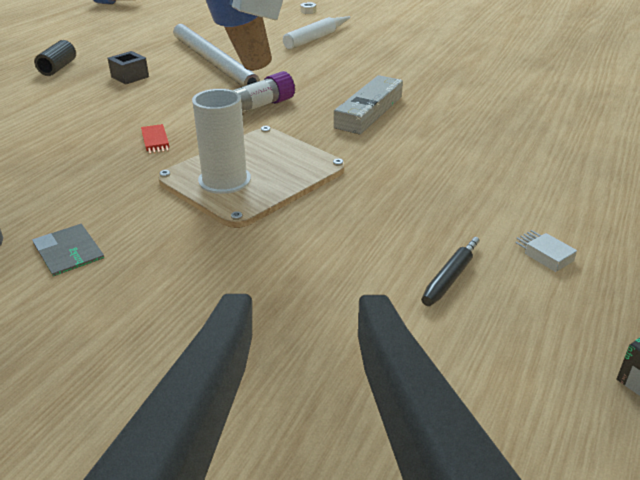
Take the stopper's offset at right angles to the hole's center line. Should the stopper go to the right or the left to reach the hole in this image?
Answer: The left
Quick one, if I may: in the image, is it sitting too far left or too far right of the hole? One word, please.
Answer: right
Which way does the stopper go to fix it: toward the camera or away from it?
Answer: Toward the camera, 30.3 mm.
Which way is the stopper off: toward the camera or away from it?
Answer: Away from the camera, 30.3 mm.
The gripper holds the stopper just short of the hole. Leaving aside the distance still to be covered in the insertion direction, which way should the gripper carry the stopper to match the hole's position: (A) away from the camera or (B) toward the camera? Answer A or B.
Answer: B
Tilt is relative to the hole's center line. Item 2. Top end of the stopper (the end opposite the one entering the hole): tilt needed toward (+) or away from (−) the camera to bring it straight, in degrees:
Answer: -10°
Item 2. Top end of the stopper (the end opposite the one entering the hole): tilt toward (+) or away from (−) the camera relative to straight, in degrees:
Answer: 10°
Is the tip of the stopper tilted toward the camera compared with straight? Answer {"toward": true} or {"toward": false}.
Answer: {"toward": false}
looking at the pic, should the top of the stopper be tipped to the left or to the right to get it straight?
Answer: right
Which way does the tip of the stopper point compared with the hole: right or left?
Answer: Right
